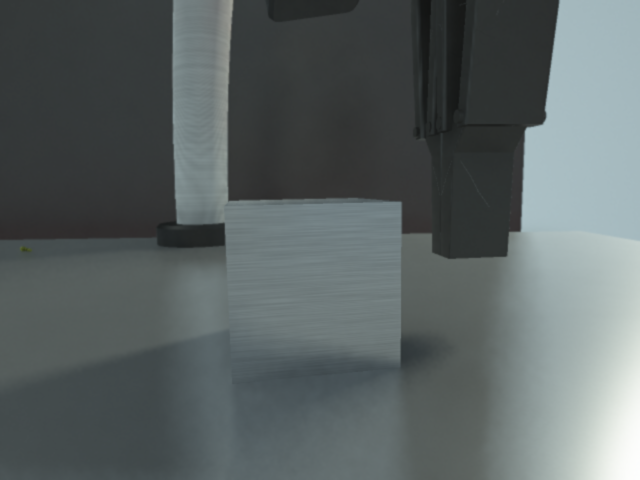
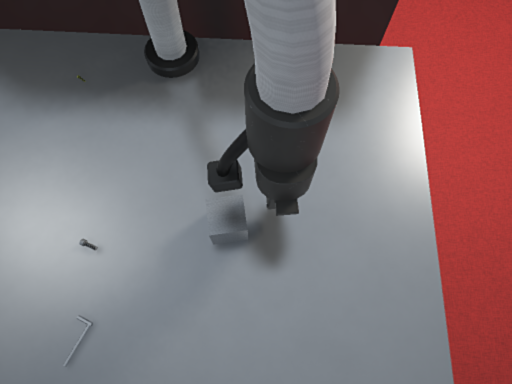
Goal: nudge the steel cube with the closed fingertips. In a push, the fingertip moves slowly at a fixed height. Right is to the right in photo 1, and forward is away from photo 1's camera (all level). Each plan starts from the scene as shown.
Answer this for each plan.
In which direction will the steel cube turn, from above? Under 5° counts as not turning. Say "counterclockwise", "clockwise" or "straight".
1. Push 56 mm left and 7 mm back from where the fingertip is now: counterclockwise
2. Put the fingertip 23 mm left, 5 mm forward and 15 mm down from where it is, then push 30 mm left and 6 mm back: counterclockwise
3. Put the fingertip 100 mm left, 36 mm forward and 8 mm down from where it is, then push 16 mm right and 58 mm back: counterclockwise
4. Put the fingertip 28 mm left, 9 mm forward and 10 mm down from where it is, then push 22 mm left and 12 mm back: counterclockwise
